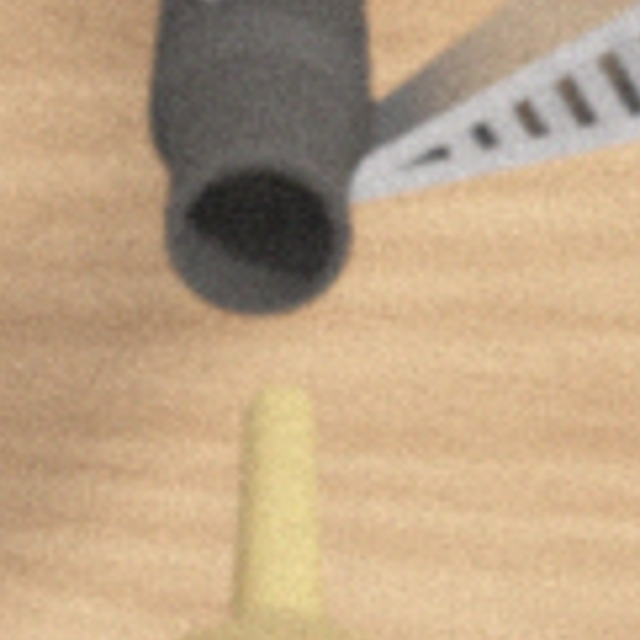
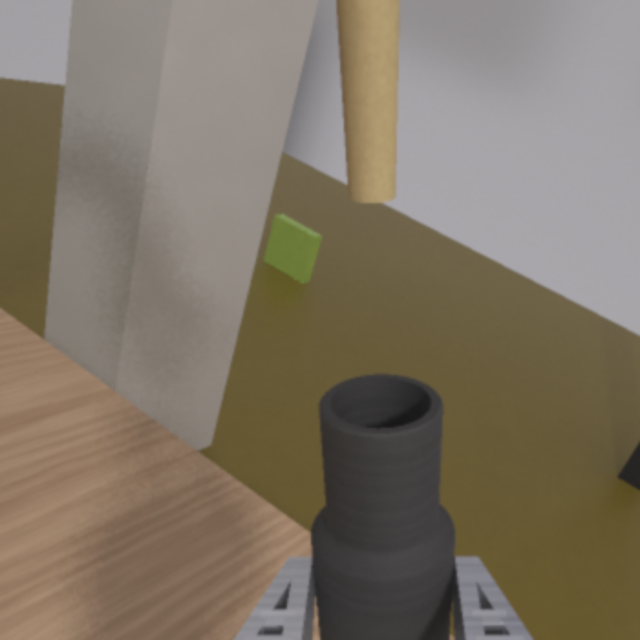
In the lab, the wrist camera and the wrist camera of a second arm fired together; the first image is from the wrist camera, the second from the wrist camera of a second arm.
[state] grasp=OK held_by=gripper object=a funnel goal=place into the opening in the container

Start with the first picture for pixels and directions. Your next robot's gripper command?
It's lined up and straight, so push it straight in.
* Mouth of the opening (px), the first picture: (258, 238)
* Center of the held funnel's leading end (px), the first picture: (278, 413)
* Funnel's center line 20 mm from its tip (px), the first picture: (277, 575)
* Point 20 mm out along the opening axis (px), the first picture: (255, 362)
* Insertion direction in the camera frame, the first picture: [-0.02, -0.63, 0.77]
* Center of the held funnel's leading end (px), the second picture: (372, 197)
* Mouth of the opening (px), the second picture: (380, 401)
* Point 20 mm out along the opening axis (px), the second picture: (378, 259)
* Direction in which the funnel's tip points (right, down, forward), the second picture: [0.01, 0.84, 0.55]
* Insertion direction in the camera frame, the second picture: [0.01, 0.84, 0.55]
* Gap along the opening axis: 28.0 mm
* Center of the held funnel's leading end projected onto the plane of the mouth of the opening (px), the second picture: (376, 408)
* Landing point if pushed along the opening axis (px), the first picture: (280, 233)
